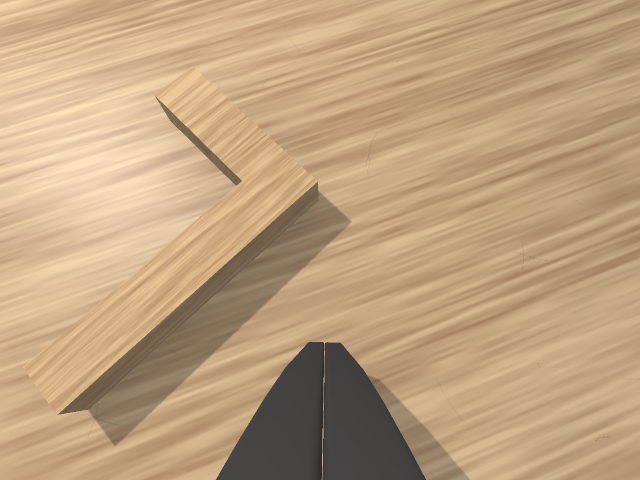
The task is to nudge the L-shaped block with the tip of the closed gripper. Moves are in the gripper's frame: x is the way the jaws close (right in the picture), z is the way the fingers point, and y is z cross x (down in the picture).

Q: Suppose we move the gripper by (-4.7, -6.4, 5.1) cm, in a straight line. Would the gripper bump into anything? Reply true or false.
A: true
